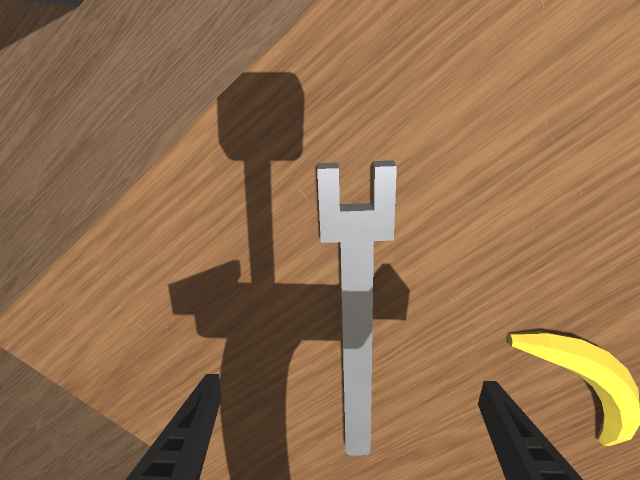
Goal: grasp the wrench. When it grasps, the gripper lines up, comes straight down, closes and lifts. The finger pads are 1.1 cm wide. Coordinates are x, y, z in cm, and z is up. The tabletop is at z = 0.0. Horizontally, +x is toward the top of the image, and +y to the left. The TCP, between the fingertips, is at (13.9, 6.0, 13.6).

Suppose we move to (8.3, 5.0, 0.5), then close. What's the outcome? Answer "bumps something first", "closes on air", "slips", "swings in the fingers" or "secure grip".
secure grip
